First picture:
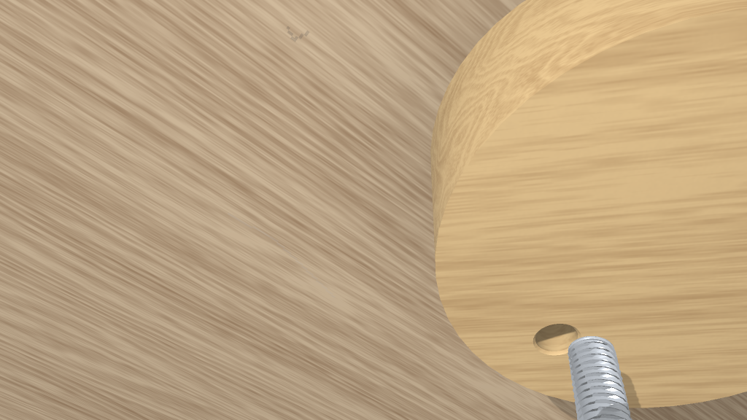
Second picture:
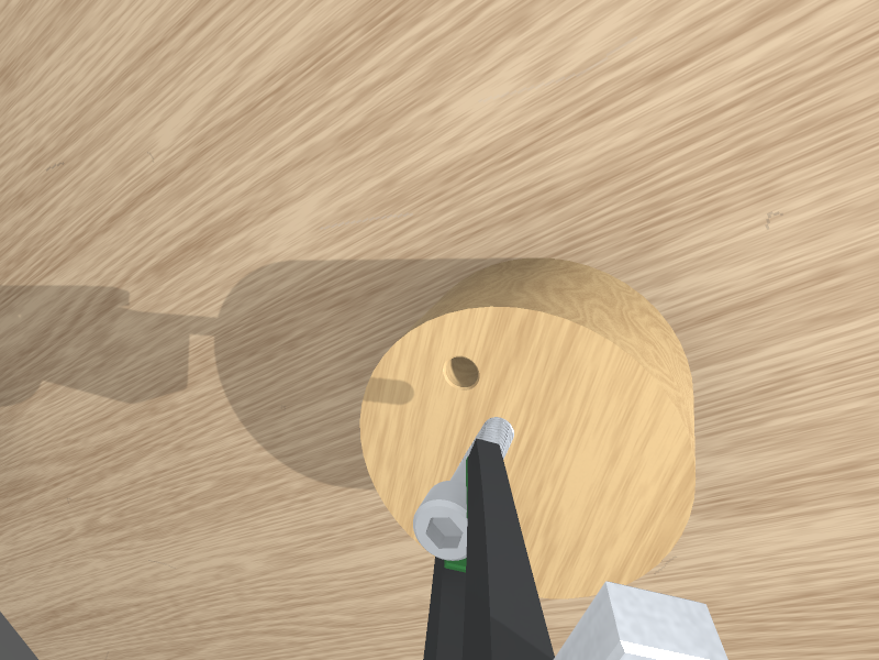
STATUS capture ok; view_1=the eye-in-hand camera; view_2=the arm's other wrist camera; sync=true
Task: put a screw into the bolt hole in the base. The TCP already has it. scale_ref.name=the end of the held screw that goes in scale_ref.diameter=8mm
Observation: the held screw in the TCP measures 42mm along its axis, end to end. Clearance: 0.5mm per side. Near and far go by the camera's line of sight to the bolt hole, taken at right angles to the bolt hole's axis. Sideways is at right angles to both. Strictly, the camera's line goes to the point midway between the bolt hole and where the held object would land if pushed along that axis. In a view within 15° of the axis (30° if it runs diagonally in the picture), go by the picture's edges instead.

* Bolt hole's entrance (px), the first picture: (557, 339)
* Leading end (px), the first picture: (590, 349)
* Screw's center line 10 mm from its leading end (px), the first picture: (600, 398)
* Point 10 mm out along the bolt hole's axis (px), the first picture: (567, 377)
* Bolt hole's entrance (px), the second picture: (461, 373)
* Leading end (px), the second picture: (498, 431)
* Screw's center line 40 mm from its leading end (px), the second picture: (447, 526)
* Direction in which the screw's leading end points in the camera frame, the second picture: [0.31, -0.28, 0.91]
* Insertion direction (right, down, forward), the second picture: [0.34, -0.38, 0.86]
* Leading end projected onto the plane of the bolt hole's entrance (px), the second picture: (514, 399)
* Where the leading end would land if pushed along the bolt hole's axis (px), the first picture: (569, 287)
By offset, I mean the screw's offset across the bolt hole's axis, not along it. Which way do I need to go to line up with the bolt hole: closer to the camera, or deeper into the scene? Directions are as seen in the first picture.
Deeper into the scene.
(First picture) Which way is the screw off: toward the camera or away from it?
Toward the camera, 14.6 mm.
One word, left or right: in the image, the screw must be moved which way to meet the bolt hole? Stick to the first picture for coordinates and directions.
left
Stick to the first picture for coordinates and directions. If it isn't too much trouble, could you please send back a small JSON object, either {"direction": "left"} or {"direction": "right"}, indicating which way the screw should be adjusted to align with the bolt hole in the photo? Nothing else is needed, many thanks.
{"direction": "left"}
